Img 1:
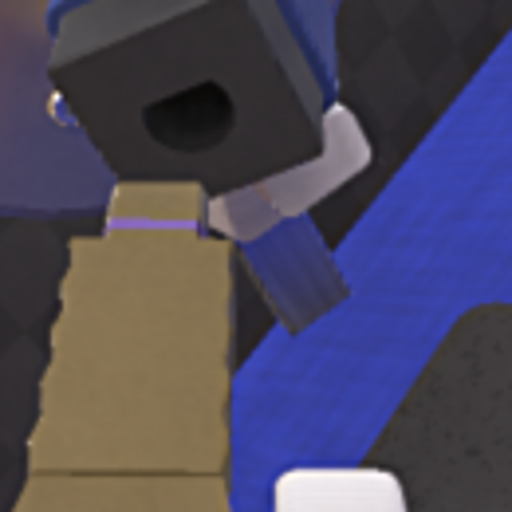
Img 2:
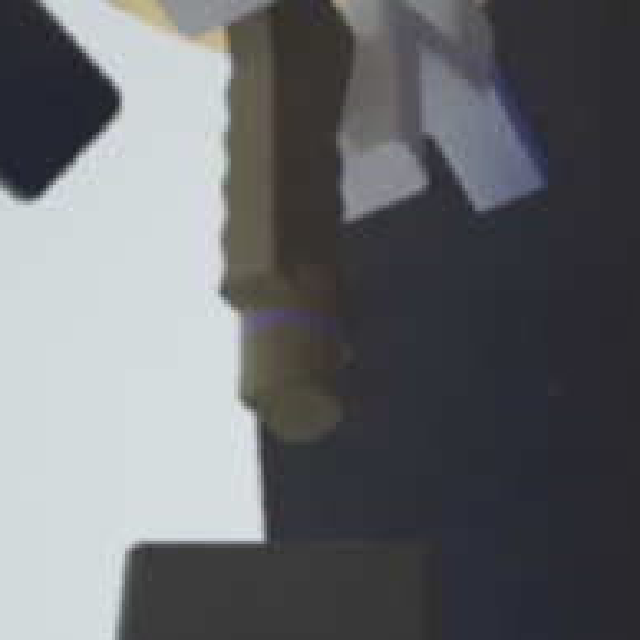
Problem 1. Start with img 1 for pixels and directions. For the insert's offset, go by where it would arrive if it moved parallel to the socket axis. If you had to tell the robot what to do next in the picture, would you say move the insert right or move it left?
I'd say move it right.

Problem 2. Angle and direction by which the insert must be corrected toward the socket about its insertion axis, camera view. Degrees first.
27° counterclockwise

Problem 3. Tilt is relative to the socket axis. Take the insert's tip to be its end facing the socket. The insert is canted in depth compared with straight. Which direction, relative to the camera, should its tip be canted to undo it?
Toward the camera
